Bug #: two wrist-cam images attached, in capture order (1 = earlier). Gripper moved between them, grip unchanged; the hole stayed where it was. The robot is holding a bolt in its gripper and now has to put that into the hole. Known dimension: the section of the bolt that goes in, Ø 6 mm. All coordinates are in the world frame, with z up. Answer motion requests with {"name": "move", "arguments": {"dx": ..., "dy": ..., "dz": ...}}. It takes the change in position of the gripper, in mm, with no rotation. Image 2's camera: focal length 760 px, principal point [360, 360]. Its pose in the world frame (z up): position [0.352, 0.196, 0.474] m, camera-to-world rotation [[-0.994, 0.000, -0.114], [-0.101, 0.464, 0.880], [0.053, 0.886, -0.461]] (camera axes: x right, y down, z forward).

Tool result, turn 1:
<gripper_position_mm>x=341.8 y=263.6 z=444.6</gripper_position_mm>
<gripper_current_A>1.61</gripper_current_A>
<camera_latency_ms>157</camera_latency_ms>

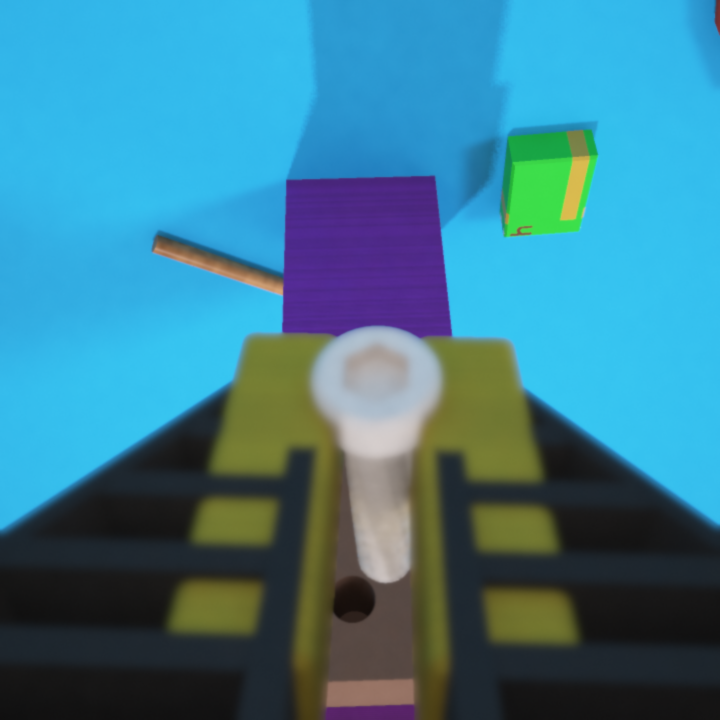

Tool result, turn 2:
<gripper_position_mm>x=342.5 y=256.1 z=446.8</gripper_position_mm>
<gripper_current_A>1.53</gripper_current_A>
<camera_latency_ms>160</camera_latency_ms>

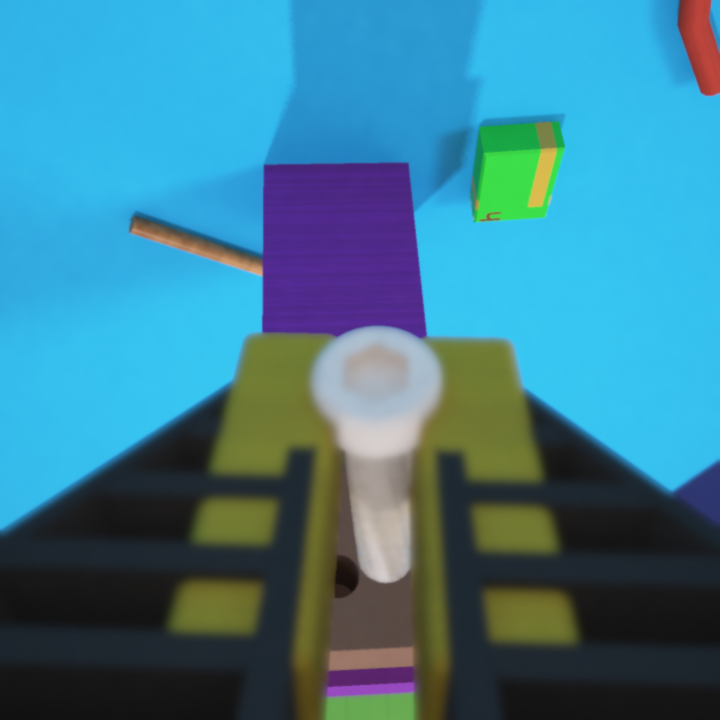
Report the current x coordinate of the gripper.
342.5 mm
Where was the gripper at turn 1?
x=341.8 y=263.6 z=444.6
